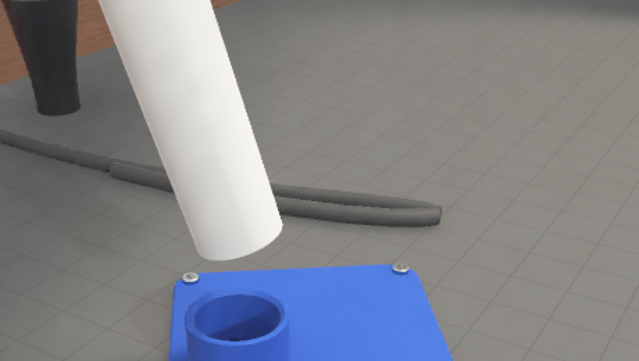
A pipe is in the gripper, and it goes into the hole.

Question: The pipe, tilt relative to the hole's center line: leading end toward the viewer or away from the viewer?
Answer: toward

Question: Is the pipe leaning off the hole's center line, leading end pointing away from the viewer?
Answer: no

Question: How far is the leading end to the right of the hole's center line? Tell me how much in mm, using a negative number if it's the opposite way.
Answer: 1.7

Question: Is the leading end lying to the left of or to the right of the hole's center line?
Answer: right

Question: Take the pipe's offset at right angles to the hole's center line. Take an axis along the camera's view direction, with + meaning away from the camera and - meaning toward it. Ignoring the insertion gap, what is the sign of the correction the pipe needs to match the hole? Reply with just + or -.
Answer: -

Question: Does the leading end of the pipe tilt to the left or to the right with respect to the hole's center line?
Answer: right

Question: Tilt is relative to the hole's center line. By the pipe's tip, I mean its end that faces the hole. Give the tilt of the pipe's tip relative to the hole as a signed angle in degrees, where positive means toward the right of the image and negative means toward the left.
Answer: +16°
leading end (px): [239, 236]
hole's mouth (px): [237, 313]
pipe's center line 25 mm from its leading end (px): [207, 146]
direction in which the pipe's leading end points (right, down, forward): [0.28, 0.80, 0.54]
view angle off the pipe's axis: 65 degrees
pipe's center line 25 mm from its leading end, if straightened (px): [235, 143]
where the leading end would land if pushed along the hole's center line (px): [243, 305]
